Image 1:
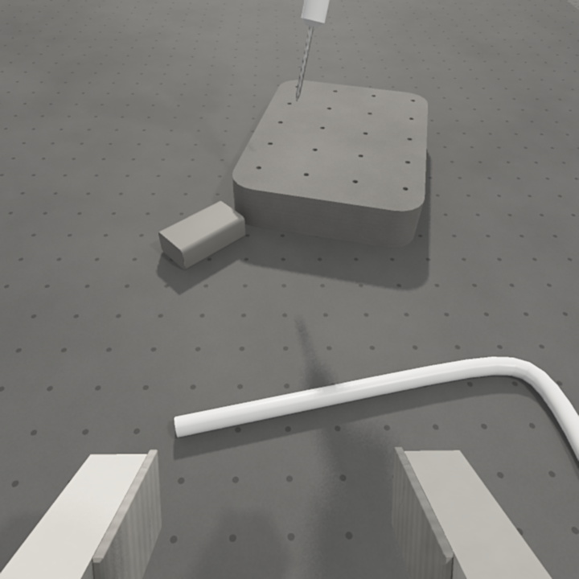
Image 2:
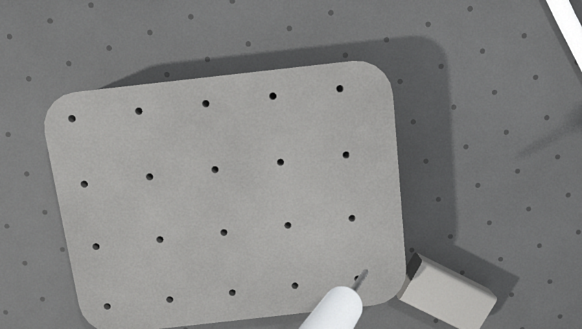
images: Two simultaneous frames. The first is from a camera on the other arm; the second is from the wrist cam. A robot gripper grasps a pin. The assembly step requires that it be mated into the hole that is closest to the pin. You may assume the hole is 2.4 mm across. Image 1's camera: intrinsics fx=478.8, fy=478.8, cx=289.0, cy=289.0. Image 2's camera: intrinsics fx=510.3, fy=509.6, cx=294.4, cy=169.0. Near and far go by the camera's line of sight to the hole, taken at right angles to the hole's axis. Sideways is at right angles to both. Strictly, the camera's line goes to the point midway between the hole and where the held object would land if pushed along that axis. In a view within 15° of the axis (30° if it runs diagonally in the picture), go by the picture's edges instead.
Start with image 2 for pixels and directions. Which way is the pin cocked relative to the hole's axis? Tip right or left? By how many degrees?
Right, 16 deg

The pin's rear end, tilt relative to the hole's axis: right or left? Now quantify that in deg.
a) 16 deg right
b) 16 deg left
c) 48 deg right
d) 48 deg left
b

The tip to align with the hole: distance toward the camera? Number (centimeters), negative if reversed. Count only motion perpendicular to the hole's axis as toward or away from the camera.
0.54

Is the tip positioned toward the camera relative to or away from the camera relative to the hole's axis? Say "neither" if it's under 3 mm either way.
Away

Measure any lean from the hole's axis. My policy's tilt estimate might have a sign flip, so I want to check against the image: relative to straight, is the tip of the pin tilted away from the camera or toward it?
The tip is tilted away from the camera.

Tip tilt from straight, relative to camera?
12° away from the camera.
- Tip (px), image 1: [296, 101]
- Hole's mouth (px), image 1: [306, 174]
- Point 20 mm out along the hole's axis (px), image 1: [308, 133]
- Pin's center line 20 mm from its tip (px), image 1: [307, 47]
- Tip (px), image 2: [367, 269]
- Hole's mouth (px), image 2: [352, 218]
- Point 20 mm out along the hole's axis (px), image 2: [360, 235]
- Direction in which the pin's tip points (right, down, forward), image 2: [0.32, -0.10, 0.94]
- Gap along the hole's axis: 3.32 cm
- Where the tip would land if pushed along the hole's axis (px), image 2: [352, 234]
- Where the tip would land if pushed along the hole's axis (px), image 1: [293, 172]
